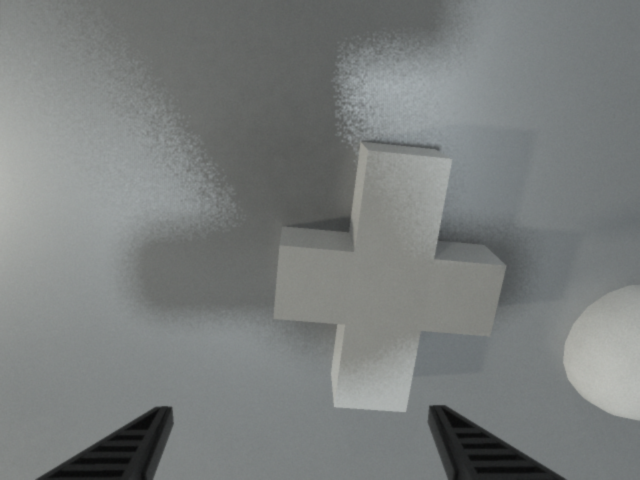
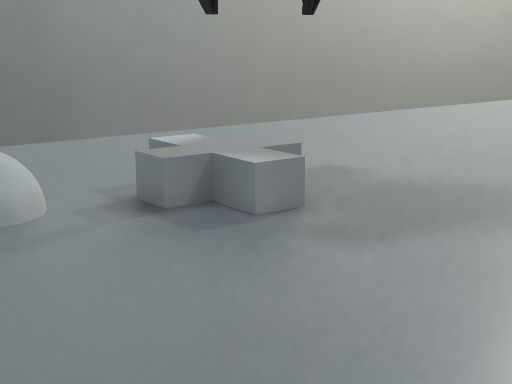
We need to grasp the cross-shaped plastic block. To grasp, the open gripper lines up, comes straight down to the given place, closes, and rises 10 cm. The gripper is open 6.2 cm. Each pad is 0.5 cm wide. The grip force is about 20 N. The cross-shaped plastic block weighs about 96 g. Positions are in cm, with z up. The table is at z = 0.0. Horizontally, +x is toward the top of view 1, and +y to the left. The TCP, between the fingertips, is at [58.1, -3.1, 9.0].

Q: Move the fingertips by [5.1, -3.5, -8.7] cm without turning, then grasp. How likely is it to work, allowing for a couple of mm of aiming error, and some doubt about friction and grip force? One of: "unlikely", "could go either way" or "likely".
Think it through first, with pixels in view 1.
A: Open fingertips: [310, 151] and [474, 153]
Their height above the table: 0.3 cm
Way in: clear.
The fingers overlap it by 2.1 cm from their tips.
Width at the pads: 2.8 cm
Once gripped, the pads press on it head-on.
Weight: about 96 g
Center of mass: [383, 280], 4.9 cm horizontally from the middle of where it's gripped
The pads can hold that.
Answer: likely
